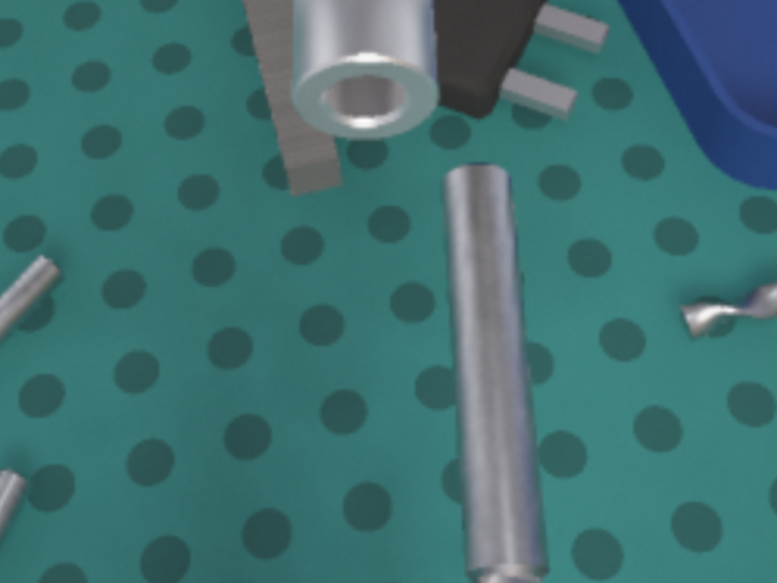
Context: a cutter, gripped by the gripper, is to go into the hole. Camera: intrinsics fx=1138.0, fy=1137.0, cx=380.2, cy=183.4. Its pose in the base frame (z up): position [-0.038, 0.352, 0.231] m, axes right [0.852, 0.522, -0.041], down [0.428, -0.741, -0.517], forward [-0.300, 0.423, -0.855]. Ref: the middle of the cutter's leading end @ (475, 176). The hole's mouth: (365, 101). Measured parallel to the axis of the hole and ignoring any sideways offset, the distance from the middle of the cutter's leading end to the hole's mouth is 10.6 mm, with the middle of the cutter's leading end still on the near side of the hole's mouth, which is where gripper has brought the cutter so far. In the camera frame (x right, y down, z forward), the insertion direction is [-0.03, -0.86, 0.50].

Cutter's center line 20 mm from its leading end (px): (489, 350)
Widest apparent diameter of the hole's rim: 78 px
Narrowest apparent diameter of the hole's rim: 44 px
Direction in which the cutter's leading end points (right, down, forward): [-0.03, -0.86, 0.50]
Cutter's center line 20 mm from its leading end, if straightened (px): (489, 350)
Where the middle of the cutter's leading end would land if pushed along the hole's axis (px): (469, 95)

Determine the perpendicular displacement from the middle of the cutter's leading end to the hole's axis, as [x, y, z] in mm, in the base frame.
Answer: [-9.8, -6.4, -0.3]

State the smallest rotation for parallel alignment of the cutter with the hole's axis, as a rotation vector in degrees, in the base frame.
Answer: [0, 0, 0]
